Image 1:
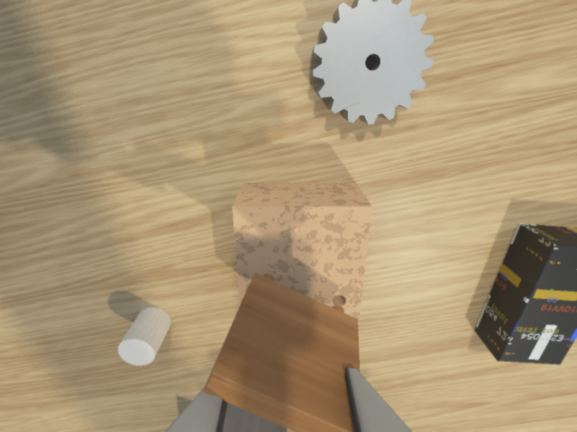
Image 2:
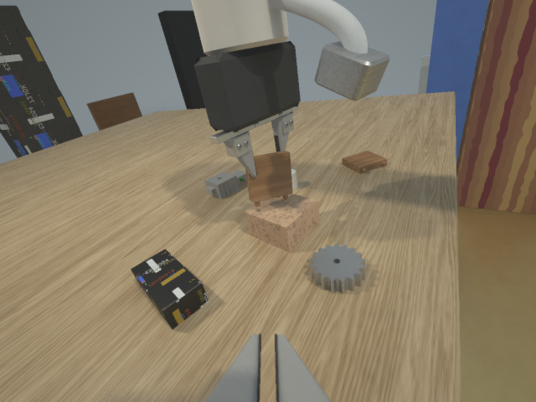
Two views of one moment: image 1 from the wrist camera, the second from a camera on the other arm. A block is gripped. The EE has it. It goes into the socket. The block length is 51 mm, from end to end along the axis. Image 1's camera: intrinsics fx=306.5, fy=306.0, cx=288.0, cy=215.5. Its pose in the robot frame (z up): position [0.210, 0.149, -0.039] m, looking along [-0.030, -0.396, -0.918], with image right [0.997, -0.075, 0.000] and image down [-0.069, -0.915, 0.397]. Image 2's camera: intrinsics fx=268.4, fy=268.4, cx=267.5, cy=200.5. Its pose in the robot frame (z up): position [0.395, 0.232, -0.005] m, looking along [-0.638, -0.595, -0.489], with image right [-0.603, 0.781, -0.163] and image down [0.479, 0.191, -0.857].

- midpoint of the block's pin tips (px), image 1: (303,293)
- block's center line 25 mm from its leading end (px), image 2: (269,179)
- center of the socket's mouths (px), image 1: (302,301)
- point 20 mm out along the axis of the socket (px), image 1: (304,335)

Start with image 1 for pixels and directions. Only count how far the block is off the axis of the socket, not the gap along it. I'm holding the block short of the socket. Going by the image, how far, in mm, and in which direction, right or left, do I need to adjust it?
0.8 mm, left

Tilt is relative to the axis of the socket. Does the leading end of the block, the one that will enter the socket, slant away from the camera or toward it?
toward
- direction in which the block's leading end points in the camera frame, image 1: [0.17, -0.45, 0.87]

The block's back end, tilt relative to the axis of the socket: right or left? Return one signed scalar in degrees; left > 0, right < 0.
10

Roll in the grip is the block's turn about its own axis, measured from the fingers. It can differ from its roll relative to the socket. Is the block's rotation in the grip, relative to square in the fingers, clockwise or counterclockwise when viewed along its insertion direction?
Clockwise

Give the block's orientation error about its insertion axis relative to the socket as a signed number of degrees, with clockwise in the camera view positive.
24°
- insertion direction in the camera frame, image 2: [0.16, 0.86, 0.49]
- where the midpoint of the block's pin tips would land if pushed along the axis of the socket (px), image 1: (303,289)
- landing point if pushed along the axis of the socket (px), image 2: (272,204)
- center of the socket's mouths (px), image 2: (268,202)
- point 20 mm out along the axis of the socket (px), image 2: (265,186)
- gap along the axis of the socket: 2.6 mm
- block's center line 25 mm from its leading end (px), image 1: (294,340)

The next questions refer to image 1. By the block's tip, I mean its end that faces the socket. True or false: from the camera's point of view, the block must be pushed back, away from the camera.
True

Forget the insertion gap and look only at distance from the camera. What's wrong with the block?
Too close to the camera.
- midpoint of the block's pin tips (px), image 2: (271,202)

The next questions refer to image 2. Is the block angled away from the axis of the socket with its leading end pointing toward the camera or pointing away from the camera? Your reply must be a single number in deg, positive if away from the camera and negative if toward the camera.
-10

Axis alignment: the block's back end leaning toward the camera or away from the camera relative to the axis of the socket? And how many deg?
away, 10 degrees
